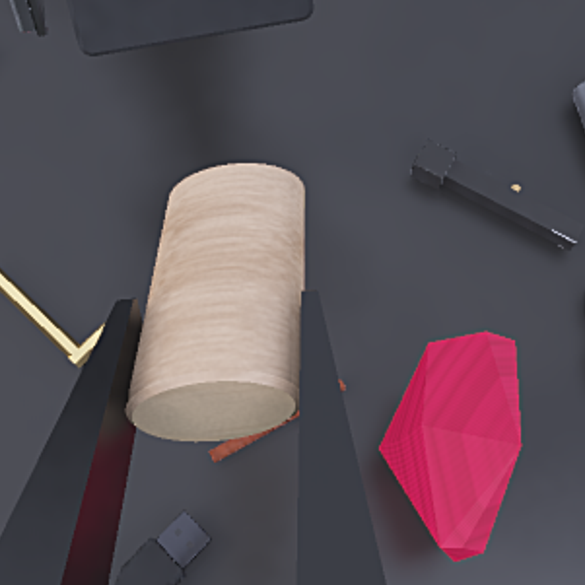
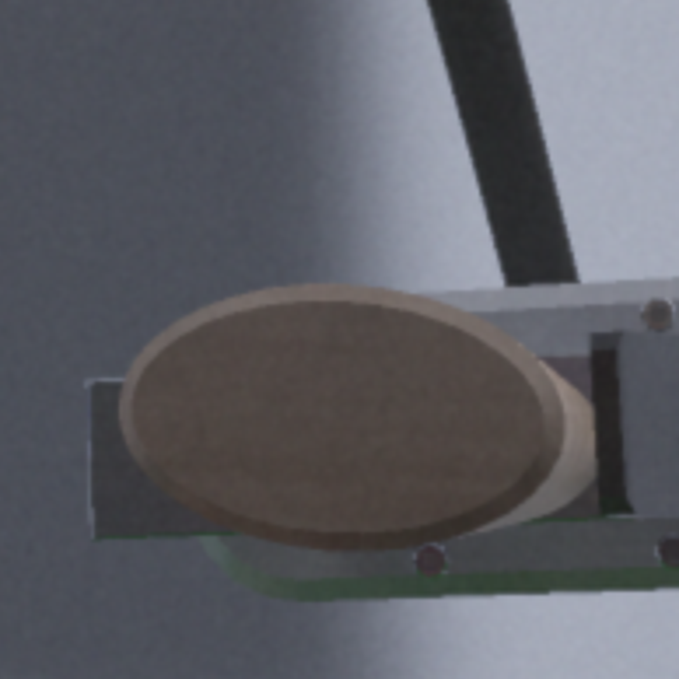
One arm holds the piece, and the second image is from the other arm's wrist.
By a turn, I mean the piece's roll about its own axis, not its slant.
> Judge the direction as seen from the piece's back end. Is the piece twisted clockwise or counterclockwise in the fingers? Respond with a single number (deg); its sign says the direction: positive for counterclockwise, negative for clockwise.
6
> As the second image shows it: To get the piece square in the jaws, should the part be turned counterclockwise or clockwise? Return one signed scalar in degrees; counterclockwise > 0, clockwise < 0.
6
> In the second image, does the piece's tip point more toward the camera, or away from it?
toward
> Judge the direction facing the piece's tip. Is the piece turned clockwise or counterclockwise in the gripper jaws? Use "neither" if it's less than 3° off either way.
clockwise
